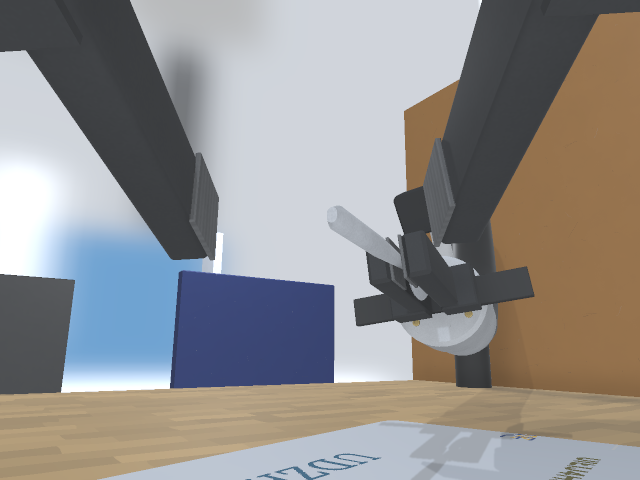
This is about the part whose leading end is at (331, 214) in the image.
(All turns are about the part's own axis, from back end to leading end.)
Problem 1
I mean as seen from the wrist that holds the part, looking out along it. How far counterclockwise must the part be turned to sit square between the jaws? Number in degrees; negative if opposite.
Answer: -8
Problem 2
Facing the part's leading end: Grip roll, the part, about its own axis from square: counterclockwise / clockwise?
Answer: clockwise
